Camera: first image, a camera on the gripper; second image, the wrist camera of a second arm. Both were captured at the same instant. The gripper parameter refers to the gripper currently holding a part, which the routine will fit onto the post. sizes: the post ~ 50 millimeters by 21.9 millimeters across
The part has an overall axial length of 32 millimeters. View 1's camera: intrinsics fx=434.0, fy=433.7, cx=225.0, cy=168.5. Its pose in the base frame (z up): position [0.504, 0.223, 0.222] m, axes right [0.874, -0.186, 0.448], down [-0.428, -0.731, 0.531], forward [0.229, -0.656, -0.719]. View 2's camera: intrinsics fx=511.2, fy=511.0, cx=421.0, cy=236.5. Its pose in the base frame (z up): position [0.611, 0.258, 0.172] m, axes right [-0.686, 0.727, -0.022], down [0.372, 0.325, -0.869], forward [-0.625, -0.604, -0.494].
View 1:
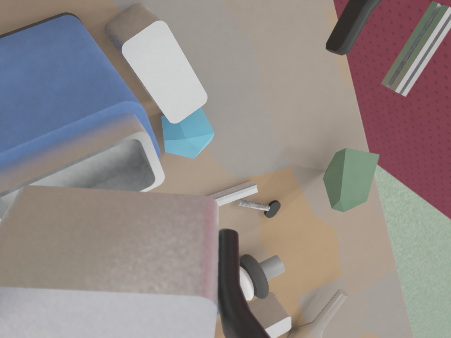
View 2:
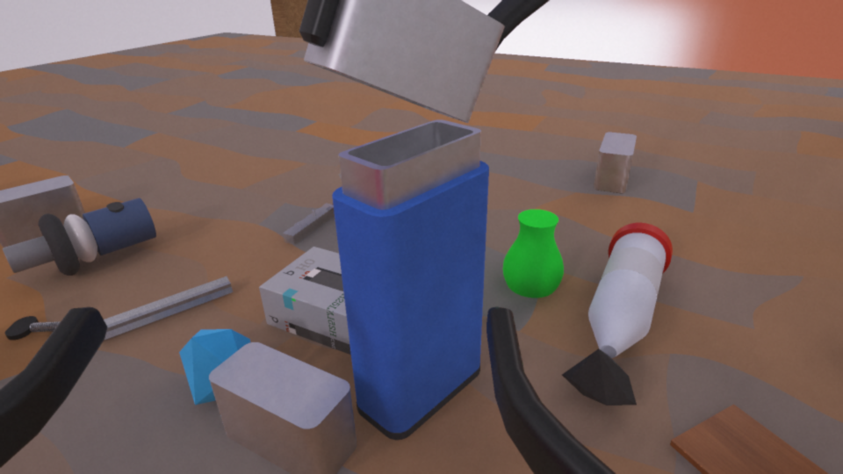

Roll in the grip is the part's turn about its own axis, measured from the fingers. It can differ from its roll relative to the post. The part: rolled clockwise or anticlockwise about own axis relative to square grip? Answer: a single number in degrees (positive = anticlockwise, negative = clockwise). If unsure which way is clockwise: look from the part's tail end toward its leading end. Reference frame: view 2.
-4.5
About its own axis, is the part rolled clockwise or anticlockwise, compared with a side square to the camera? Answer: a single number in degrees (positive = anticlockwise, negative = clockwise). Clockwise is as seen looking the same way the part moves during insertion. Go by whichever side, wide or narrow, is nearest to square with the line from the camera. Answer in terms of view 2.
29.0
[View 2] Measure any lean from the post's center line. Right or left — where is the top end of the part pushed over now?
It is pushed over to the right.
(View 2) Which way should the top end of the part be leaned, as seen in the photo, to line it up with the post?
Left
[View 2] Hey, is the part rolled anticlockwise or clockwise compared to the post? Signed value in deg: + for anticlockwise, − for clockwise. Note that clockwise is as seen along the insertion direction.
-16.3
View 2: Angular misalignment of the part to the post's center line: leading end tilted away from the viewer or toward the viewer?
Toward
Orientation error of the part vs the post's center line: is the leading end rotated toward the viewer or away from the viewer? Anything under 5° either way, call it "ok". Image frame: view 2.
Toward
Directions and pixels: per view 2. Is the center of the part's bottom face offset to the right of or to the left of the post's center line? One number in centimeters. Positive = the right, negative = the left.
-0.71
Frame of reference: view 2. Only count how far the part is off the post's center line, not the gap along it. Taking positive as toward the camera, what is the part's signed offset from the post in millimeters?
+2.7 mm
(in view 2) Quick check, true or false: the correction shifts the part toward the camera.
False
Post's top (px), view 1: [80, 192]
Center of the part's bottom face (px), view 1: [121, 223]
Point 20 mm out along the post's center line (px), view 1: [96, 235]
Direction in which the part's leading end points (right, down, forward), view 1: [0.00, -0.61, 0.80]
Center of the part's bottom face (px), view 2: [389, 93]
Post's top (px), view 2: [413, 141]
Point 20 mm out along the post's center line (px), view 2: [411, 81]
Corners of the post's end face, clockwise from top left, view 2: [334, 154], [438, 118], [484, 130], [380, 171]
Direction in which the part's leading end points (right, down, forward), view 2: [-0.34, 0.92, 0.21]
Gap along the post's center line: 1.70 cm
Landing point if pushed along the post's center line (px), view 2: [392, 145]
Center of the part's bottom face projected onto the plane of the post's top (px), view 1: [106, 188]
